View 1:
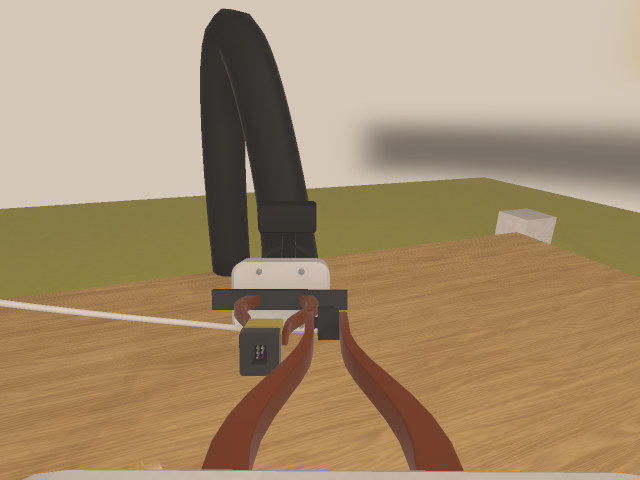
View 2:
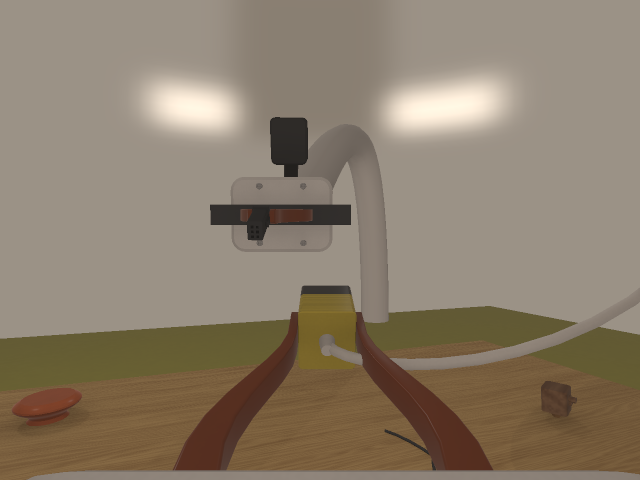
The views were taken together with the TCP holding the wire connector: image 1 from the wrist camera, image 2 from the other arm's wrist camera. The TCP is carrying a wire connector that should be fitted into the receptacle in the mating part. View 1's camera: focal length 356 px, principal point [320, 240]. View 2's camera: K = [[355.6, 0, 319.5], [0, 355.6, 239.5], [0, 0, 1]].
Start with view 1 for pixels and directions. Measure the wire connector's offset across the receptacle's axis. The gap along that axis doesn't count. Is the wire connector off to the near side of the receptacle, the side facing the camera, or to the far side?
near
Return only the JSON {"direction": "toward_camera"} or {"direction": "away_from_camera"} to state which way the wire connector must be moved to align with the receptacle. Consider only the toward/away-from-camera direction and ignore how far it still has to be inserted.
{"direction": "away_from_camera"}
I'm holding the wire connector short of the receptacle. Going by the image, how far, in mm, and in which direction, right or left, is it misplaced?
27.0 mm, right
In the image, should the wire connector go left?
Yes
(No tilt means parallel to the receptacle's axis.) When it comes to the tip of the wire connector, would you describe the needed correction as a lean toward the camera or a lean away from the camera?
Toward
